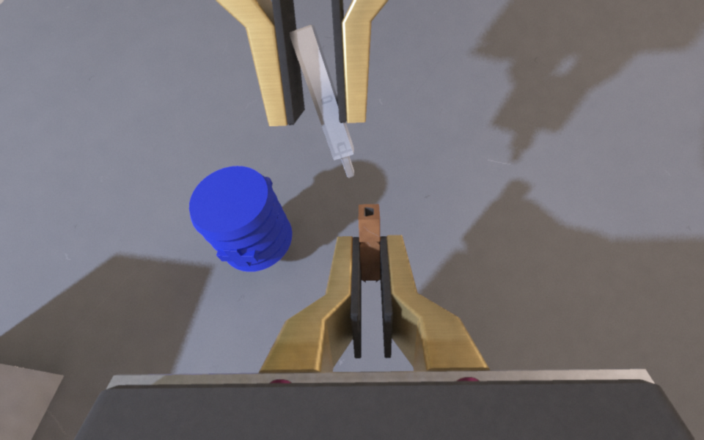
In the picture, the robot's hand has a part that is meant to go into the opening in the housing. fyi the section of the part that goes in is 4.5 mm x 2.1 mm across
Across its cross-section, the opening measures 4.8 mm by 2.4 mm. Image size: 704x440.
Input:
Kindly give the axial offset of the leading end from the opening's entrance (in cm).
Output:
0.8

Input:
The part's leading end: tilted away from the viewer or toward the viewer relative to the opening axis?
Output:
toward

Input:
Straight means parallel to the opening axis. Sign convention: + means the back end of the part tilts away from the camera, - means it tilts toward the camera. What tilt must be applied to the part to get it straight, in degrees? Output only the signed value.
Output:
-6

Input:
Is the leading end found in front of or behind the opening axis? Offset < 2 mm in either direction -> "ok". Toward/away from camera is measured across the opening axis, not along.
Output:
behind

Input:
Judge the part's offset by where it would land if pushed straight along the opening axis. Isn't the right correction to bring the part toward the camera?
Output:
Yes

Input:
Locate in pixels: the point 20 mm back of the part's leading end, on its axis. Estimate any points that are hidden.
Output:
(328, 108)

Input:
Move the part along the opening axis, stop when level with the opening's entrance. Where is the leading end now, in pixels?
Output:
(352, 199)

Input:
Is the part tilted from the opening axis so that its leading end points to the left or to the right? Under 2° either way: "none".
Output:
right

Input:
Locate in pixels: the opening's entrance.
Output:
(369, 211)

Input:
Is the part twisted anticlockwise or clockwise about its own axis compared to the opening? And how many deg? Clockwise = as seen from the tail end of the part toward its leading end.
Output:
Unclear from this view: probably between 18° clockwise and 11° anticlockwise. A closer look or another angle would help.

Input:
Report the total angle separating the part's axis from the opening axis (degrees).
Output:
16
